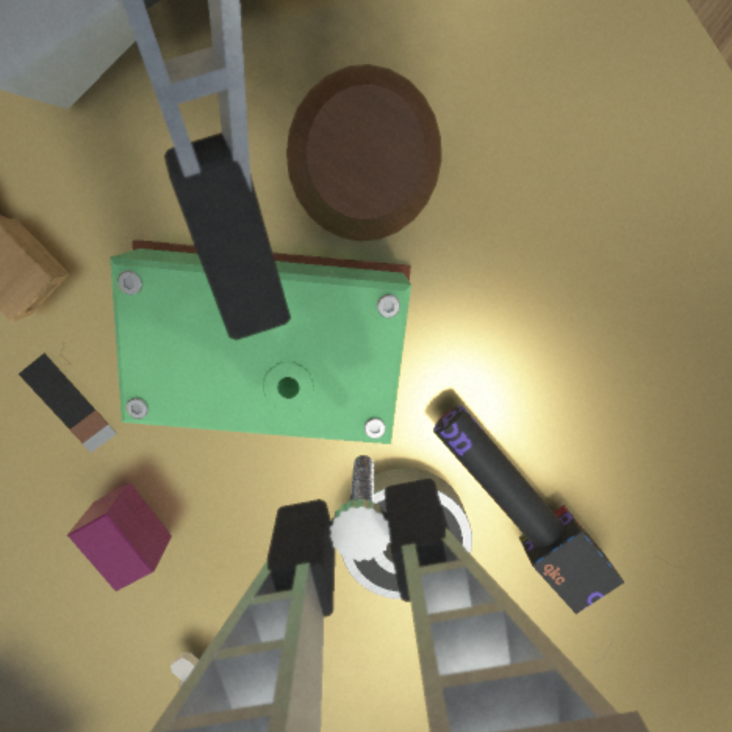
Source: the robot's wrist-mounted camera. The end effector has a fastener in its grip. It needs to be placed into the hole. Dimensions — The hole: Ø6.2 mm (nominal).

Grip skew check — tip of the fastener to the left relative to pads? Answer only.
no
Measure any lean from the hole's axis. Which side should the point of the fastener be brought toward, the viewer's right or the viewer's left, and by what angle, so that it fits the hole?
The viewer's left, 2°
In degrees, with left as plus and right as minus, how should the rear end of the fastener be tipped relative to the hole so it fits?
-2°
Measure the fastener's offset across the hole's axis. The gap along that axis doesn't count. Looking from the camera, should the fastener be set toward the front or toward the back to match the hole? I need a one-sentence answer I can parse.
It should be set toward the front.
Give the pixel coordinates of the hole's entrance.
(288, 387)
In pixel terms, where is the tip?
(363, 463)
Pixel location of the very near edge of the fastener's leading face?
(364, 454)
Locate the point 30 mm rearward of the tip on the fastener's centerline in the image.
(361, 517)
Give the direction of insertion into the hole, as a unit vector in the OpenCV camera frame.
[0.00, -0.44, 0.90]
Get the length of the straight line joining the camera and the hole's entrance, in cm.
18.2 cm
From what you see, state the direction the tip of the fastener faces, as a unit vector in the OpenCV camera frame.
[0.04, -0.43, 0.90]
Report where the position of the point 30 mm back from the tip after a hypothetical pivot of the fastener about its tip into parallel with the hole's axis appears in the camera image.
(366, 519)
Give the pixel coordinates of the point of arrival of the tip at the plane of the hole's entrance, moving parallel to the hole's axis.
(361, 429)
